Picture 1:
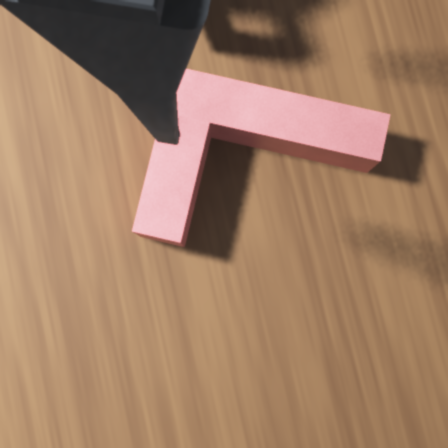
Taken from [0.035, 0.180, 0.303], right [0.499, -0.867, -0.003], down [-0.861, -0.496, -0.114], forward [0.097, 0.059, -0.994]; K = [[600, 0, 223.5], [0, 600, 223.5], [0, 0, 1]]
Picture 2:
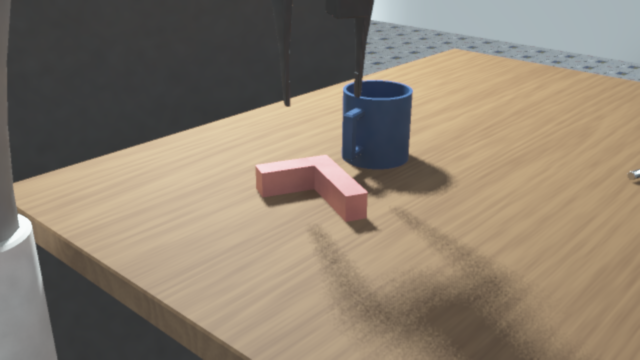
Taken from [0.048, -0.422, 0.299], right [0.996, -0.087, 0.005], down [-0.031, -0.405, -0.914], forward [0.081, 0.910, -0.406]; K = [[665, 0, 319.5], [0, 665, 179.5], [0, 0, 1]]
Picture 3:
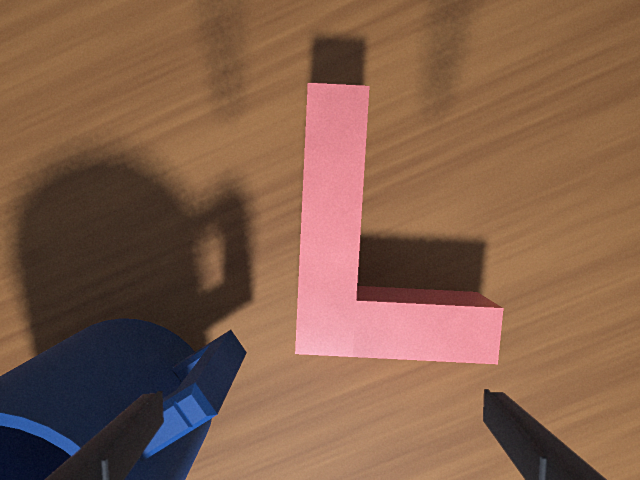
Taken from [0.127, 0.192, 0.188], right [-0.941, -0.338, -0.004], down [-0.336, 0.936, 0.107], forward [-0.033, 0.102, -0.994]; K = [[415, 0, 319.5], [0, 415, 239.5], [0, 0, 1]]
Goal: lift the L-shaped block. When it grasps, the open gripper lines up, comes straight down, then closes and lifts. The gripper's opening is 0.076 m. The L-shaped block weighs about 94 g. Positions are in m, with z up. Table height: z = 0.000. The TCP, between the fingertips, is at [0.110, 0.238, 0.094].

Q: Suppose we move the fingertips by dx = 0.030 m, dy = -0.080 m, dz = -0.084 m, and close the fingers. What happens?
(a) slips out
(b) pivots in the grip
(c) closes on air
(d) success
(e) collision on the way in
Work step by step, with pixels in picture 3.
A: Open fingertips: [228, 109] and [410, 108]
Their height above the table: 0.010 m
Way in: clear.
The fingers overlap it by 0.018 m from their tips.
Width at the pads: 0.022 m
Once gripped, the pads press on it head-on.
Weight: about 94 g
Center of mass: [362, 258], 0.064 m horizontally from the middle of where it's gripped
The pads can hold that.
Answer: d
